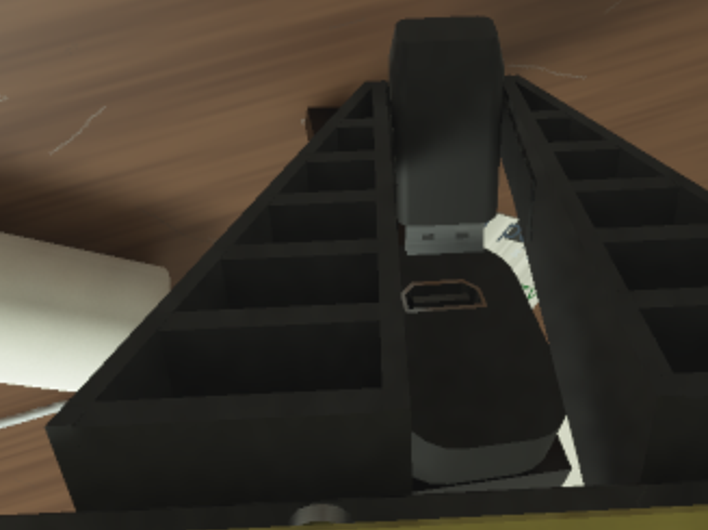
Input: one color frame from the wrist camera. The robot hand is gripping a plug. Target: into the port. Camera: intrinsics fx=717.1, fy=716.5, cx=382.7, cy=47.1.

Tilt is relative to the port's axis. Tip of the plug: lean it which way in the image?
Left
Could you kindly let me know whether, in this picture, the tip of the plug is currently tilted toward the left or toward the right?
The tip is tilted toward the right.
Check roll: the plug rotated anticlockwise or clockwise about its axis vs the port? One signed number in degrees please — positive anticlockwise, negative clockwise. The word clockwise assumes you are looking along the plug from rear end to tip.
-11
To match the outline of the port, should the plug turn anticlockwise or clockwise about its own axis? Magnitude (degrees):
Anticlockwise, 11°
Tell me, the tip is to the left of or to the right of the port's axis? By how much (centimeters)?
Left, 0.25 cm
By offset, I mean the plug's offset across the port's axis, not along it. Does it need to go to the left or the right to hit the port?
right
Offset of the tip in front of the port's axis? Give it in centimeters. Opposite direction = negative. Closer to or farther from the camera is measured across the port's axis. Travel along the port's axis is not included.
-0.32
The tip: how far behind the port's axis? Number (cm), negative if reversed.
0.32
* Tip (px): (443, 245)
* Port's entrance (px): (442, 295)
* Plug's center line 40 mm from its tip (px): (445, 54)
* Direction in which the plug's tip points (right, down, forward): [0.03, 0.89, 0.45]
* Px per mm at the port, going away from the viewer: 4.1
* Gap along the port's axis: 0.90 cm
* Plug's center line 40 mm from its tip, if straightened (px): (500, 68)
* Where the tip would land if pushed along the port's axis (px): (433, 278)
